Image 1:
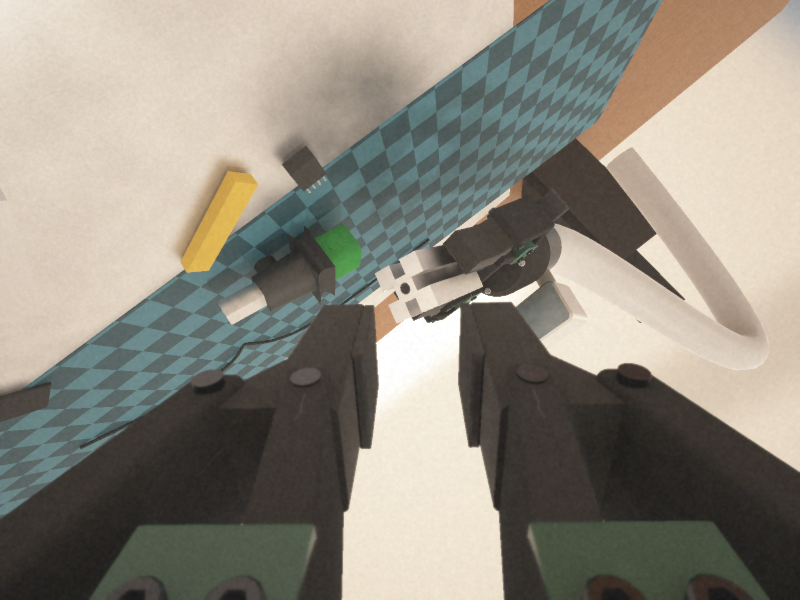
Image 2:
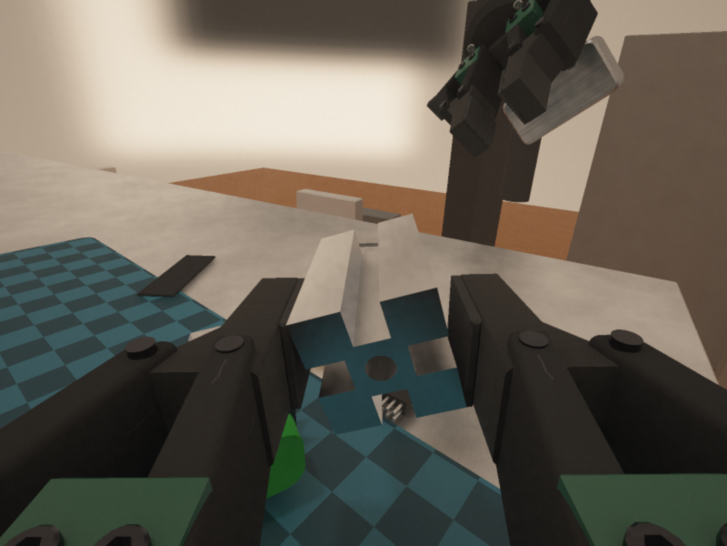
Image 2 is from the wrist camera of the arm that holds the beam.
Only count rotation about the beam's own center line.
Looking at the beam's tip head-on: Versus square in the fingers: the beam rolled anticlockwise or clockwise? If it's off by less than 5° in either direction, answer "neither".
clockwise
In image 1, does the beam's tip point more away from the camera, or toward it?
toward
